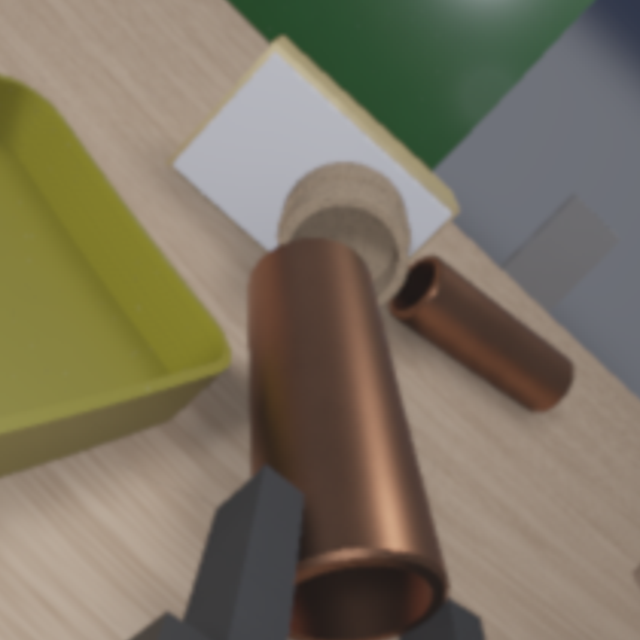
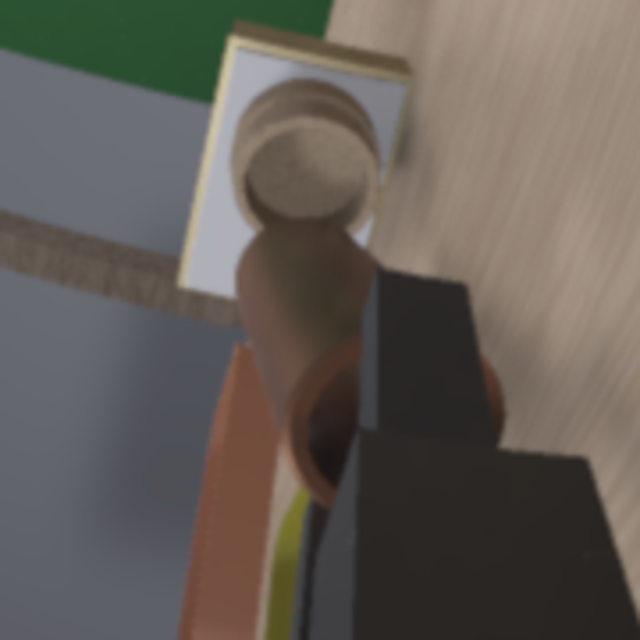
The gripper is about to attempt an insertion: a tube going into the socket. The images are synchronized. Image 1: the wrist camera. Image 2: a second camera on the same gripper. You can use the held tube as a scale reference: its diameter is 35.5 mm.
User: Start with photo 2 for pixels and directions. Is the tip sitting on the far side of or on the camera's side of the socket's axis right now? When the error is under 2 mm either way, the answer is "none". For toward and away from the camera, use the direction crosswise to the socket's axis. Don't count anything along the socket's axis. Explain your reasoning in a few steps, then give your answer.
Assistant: Photo 2: tip at [303, 281], socket at [306, 186]
Photo 1: tip at [310, 290], socket at [342, 258]
Let g be the gap along the axis, d the offset away from photo 2's camera, and s the offset to the right in photo 2
s ≈ -1.7 mm
In photo 2 it looks 25.4 mm out along the axis: 0.36 g + 0.93 d + 0.01 s = 25.4
In photo 1 it looks 9.7 mm out along the axis: 0.35 g - 0.42 d + 0.84 s = 9.7
Solving: g = 44.1 mm, d = 10.3 mm
So: far side
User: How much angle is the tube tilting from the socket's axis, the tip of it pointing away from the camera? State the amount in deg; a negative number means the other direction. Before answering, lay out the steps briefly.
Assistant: Tip at [303, 281]
50 mm back along its center line: [337, 336]
If it were straight, that would be at [306, 383]
The difference has a component of 42.6 px towards the camera
At about 3.91 px/mm, that's 42.6 / 3.91 = 10.9 mm
Its tail end leans asin(10.9 / 50) = 13° that way, so its tip points away from the camera
So: 13
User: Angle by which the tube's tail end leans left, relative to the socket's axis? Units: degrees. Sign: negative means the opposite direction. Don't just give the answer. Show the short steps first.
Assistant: Tip at [303, 281]
50 mm back along its center line: [337, 336]
If it were straight, that would be at [306, 383]
The difference has a component of 32.7 px right
At about 4.86 px/mm, that's 32.7 / 4.86 = 6.7 mm
Its tail end leans asin(6.7 / 50) = 8° that way, so its tip points left
So: -8
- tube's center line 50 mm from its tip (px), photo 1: [326, 414]
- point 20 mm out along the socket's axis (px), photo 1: [341, 280]
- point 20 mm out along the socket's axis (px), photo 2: [307, 210]
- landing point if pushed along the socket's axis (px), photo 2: [301, 217]
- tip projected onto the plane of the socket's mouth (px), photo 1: [317, 239]
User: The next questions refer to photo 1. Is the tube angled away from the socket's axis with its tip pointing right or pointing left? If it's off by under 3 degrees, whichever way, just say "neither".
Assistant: left
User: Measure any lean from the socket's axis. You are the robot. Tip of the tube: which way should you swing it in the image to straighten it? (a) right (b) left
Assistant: a
